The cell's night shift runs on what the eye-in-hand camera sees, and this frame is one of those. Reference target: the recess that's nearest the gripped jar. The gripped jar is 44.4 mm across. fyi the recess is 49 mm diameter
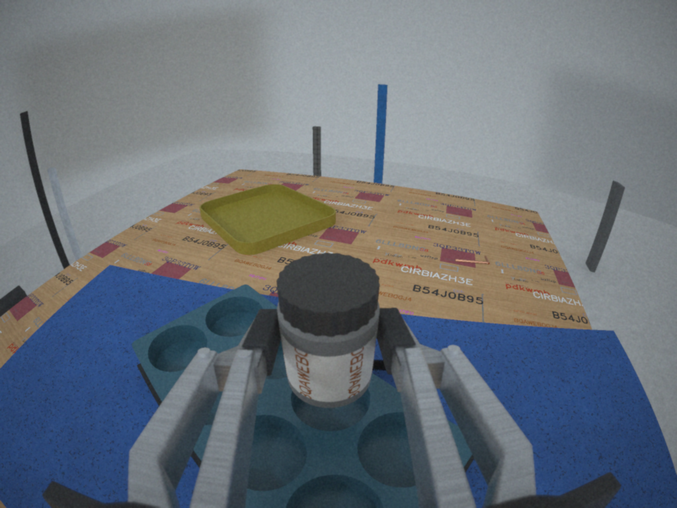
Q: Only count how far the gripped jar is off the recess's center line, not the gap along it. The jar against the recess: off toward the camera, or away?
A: toward the camera
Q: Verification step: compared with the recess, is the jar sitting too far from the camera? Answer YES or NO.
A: NO
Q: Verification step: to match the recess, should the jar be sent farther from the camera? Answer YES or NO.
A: YES
